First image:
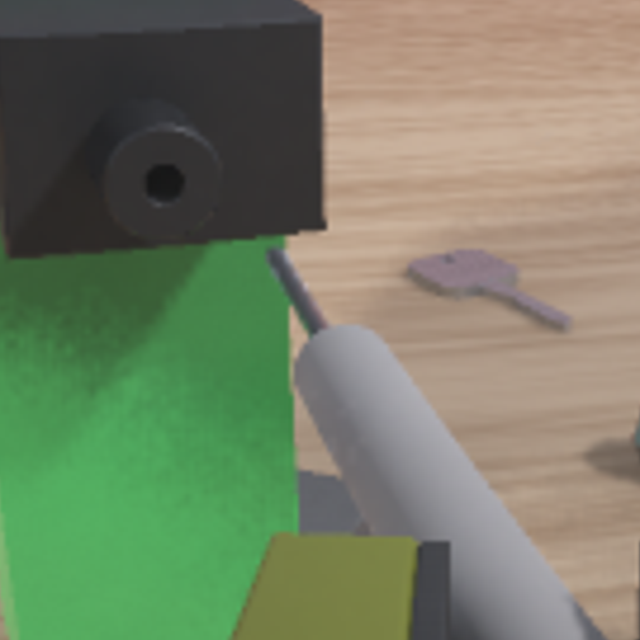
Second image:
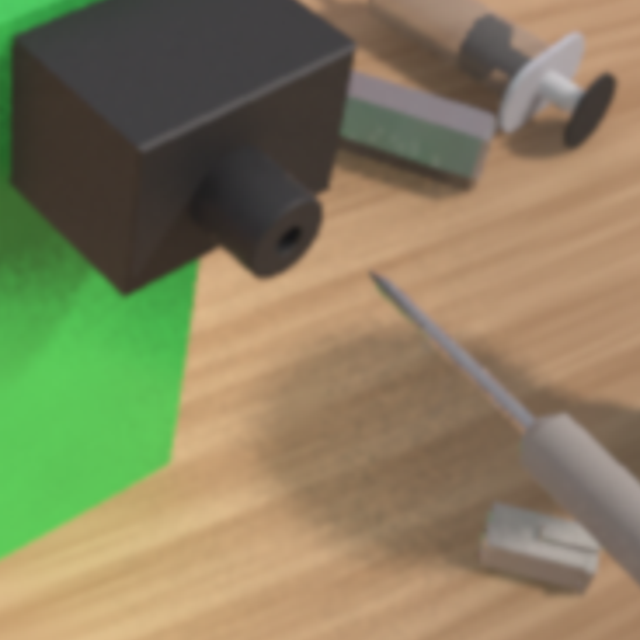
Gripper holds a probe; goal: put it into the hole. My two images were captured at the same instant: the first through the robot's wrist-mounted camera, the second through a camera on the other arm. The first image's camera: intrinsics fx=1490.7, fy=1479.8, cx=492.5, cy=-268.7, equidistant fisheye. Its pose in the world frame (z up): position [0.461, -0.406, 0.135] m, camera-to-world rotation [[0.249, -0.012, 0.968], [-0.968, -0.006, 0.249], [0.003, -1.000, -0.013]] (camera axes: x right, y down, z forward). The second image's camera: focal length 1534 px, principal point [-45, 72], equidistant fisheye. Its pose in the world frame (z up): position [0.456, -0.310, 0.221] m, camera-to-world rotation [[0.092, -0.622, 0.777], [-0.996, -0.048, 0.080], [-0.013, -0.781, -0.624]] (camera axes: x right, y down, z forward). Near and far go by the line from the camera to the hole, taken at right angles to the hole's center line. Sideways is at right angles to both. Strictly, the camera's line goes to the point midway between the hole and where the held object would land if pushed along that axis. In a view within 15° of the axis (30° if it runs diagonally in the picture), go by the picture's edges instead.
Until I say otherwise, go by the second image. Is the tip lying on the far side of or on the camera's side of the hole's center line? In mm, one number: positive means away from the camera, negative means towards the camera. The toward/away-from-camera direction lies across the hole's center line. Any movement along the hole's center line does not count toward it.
10

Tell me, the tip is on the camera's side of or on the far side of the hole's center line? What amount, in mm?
10 mm to the far side
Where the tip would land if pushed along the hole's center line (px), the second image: [335, 242]
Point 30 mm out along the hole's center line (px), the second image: [456, 388]
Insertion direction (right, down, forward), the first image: [-0.40, -0.01, 0.92]
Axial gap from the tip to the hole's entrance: 6 mm

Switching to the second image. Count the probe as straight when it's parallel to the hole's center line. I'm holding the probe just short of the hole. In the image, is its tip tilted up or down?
Up

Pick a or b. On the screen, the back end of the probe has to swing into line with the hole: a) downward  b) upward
b
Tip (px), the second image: [369, 271]
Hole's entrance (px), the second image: [289, 240]
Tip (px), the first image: [270, 247]
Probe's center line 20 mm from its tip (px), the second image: [468, 366]
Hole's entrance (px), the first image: [164, 184]

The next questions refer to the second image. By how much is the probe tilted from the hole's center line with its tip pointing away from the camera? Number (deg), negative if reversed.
6

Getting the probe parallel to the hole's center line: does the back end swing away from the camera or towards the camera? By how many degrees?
6° away
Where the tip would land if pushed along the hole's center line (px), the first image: [254, 227]
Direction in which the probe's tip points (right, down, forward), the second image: [-0.45, -0.51, 0.73]
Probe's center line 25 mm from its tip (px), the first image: [319, 331]
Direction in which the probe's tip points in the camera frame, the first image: [-0.31, 0.04, 0.95]

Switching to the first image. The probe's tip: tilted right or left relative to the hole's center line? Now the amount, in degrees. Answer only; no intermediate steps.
6° right

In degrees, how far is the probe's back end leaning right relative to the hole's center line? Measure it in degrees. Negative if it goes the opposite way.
-6
